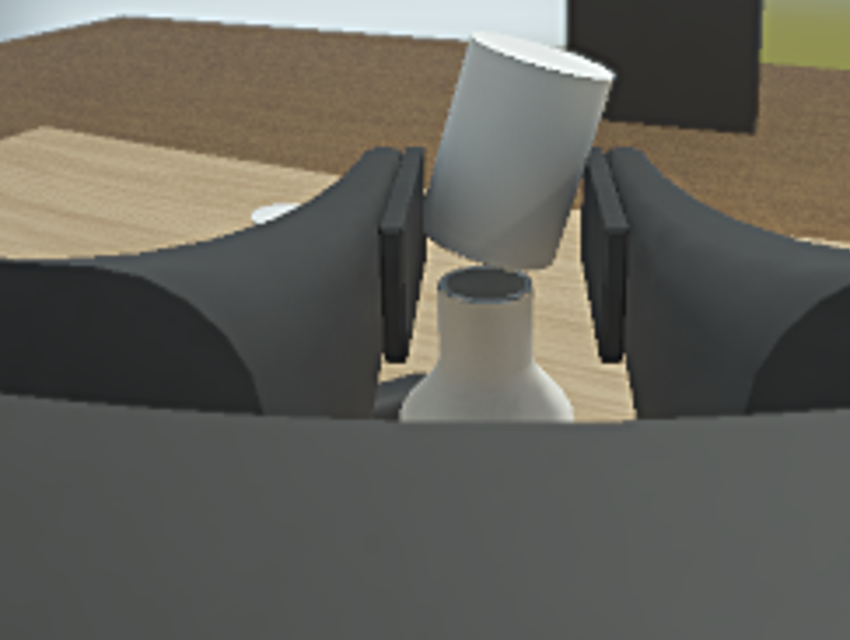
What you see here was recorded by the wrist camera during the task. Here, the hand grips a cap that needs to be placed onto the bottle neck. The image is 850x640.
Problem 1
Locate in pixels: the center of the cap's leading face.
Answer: [486, 241]
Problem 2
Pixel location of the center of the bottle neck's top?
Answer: [485, 282]
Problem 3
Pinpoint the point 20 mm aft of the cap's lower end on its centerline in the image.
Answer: [531, 93]
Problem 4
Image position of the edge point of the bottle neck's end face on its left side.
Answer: [437, 282]
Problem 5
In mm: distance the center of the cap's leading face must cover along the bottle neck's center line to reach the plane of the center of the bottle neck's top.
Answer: 5.1 mm
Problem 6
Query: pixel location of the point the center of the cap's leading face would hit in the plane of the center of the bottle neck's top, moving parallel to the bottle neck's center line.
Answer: [486, 278]
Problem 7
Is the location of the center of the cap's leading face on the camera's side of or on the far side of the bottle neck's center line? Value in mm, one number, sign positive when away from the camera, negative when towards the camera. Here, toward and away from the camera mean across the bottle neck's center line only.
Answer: 1.5
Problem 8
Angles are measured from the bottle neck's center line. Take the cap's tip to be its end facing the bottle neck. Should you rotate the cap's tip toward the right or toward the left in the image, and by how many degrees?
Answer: Toward the right, 16°
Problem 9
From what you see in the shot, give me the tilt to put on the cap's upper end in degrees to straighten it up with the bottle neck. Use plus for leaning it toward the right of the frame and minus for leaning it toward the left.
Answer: -16°
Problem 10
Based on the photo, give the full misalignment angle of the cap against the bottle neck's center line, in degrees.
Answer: 16°
